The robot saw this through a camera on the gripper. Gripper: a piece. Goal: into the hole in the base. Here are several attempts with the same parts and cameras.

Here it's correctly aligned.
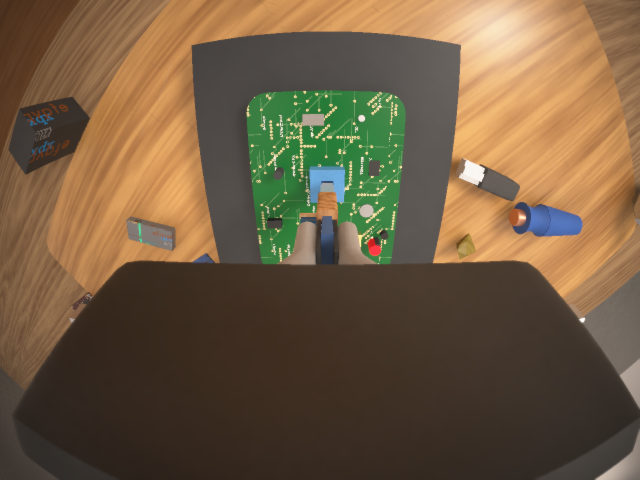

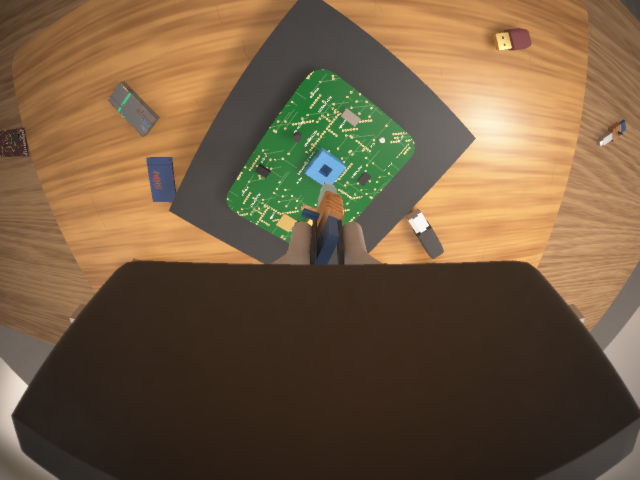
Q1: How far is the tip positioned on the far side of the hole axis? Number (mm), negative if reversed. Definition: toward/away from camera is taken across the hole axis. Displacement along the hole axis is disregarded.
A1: -0.8

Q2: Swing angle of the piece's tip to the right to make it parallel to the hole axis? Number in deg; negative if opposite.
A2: -3
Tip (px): (327, 188)
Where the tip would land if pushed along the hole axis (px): (323, 169)

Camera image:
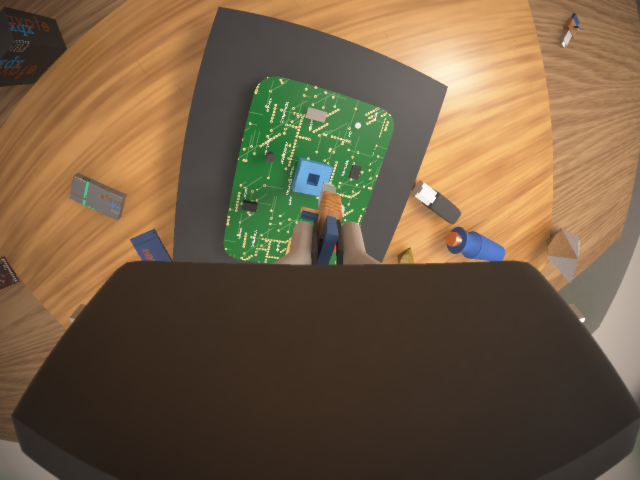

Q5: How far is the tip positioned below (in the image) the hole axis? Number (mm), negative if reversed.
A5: +1.3

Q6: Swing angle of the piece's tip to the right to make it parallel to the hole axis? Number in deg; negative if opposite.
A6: -14
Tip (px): (327, 188)
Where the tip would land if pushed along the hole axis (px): (321, 181)

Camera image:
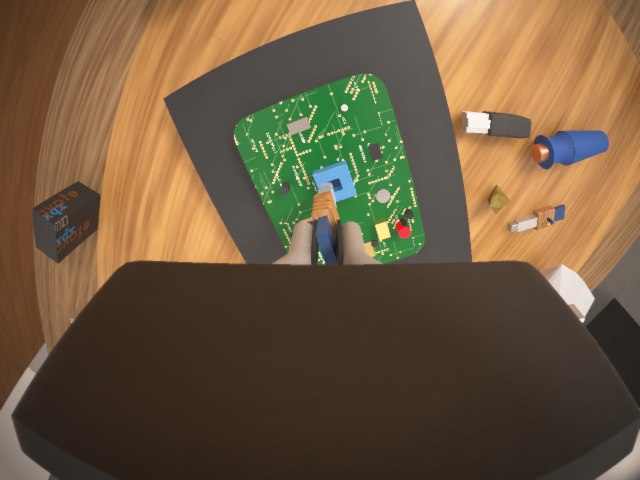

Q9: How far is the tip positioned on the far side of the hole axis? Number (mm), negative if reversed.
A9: +1.3

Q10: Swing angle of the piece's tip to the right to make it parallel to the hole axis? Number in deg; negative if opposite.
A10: 0
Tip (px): (327, 188)
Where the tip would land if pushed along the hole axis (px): (327, 188)

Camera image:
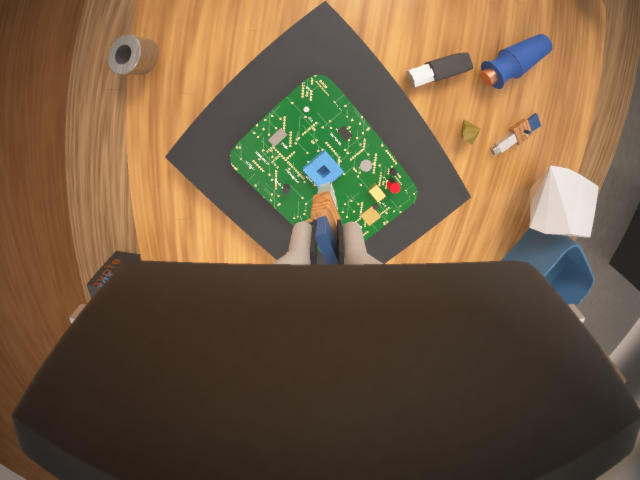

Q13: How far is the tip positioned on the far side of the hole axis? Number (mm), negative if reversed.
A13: +0.1

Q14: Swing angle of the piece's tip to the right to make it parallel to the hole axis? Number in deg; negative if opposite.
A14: -4
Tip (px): (327, 188)
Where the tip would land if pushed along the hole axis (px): (323, 171)

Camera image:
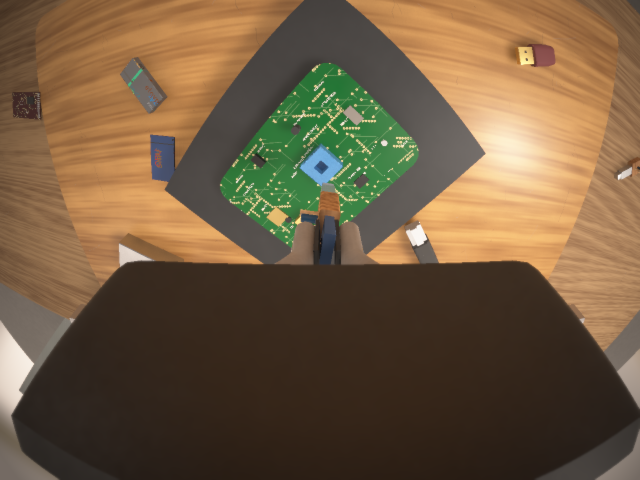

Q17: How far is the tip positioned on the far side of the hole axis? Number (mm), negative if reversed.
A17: +2.8

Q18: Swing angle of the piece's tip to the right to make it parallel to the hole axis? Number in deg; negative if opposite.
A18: +1
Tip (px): (327, 188)
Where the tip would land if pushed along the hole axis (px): (328, 173)
